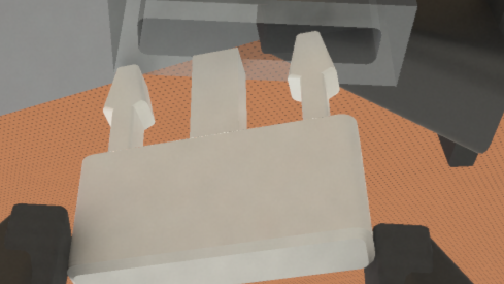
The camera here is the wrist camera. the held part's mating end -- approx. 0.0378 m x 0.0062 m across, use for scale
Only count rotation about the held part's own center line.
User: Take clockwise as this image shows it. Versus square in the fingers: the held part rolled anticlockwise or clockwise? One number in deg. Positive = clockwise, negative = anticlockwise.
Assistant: -15
